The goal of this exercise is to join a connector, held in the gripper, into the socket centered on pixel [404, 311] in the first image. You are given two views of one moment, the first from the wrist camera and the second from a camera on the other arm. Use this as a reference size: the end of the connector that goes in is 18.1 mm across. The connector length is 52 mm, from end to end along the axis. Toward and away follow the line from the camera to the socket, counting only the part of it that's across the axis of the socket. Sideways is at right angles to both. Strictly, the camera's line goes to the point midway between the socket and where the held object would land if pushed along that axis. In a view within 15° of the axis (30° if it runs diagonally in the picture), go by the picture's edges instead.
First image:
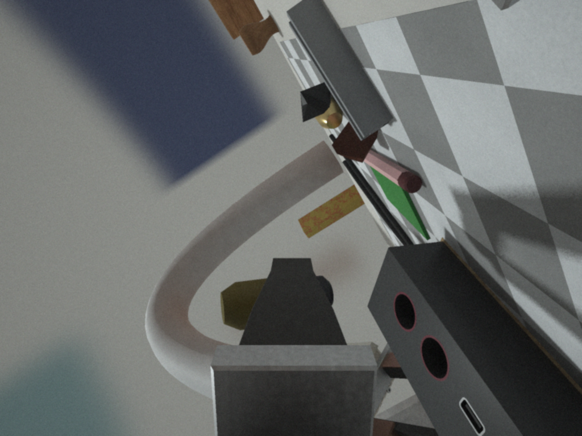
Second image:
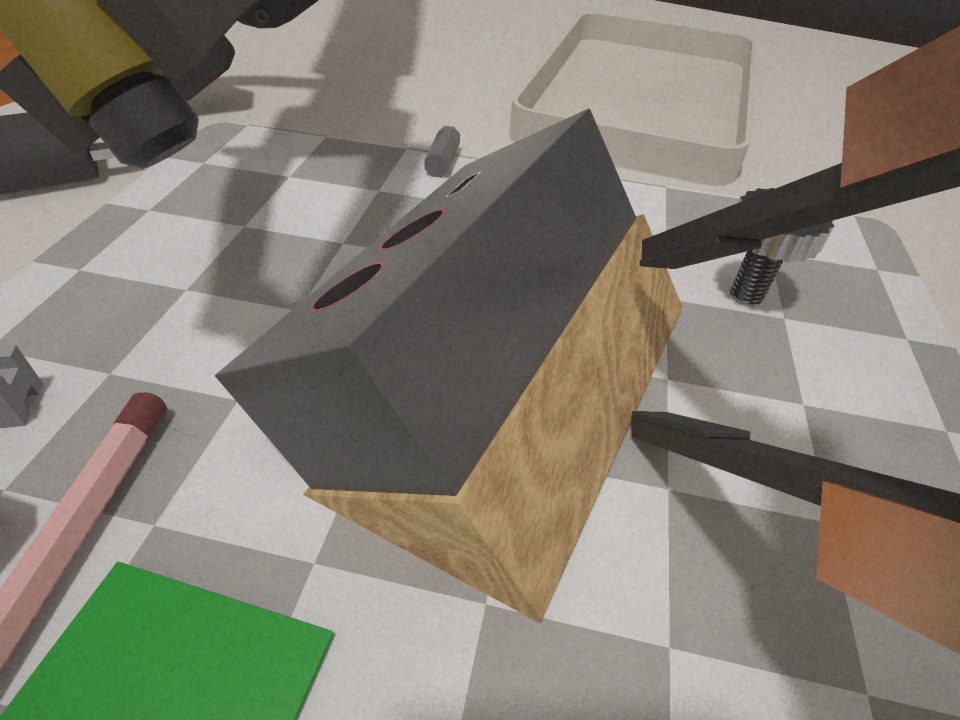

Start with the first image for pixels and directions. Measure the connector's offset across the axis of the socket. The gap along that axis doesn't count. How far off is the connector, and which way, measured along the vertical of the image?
14.8 mm toward the top

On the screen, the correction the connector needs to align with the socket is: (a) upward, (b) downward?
(b) downward

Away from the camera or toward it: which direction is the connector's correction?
Away from the camera.

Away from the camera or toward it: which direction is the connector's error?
Toward the camera.
